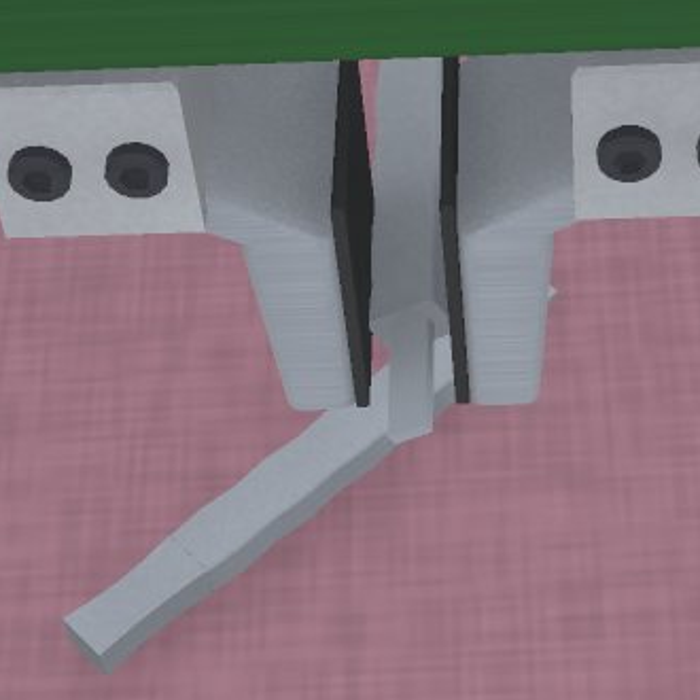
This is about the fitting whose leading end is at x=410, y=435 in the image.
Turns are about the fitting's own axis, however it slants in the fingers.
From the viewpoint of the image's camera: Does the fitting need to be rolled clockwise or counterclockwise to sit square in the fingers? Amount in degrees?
clockwise, 27°
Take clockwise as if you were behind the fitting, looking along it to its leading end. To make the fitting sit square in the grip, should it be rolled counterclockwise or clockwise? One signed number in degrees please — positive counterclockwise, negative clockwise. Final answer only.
27
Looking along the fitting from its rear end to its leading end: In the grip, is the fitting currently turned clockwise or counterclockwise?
clockwise
